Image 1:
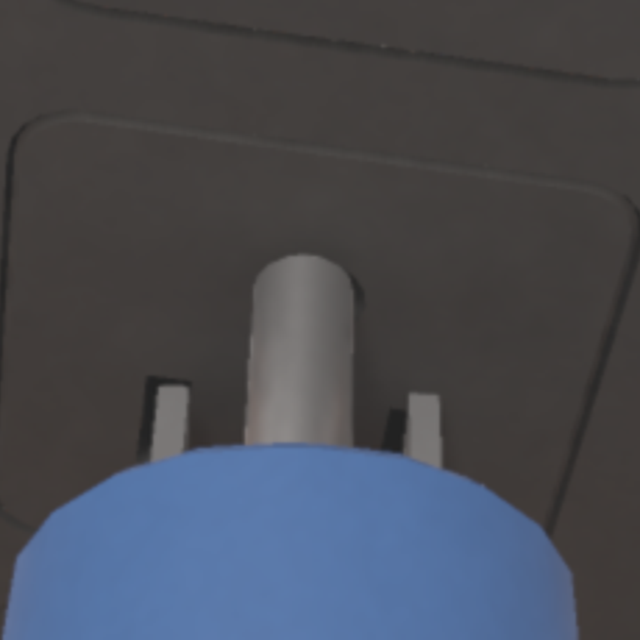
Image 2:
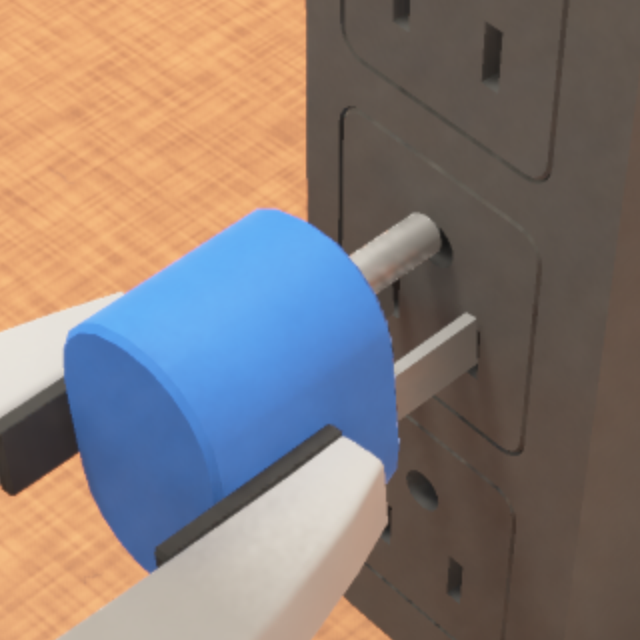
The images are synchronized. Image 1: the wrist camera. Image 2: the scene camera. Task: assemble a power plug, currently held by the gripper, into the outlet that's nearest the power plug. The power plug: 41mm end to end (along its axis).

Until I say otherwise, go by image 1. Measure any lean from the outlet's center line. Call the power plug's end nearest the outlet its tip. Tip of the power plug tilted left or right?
Left

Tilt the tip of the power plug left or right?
Right

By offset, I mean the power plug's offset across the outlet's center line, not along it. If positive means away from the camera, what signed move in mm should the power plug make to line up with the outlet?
+2.0 mm

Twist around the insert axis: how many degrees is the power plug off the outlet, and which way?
5°, counterclockwise
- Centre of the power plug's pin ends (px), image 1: (300, 359)
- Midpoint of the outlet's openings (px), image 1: (294, 375)
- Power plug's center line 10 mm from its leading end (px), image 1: (294, 545)
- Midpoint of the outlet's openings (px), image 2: (432, 285)
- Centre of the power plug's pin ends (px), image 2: (430, 274)
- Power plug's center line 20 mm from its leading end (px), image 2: (295, 367)
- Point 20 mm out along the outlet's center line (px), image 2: (292, 371)
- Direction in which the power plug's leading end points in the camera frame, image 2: [0.71, -0.54, 0.45]
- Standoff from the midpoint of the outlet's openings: 0.6 mm
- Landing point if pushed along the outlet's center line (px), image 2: (434, 271)
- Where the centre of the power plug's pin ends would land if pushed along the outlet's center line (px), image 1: (301, 349)
